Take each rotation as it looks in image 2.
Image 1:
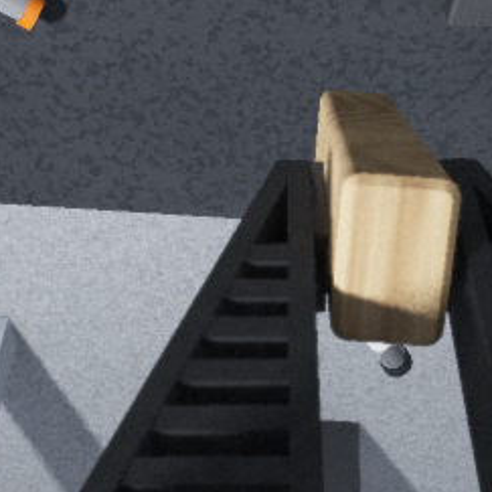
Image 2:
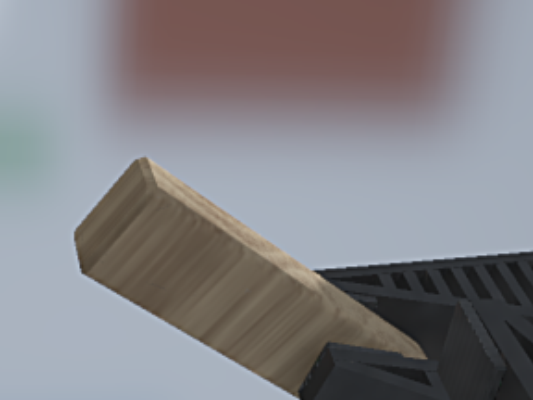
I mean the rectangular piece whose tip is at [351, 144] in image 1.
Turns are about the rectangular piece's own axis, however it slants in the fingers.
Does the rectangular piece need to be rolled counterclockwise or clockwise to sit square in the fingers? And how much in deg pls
Clockwise, 5°
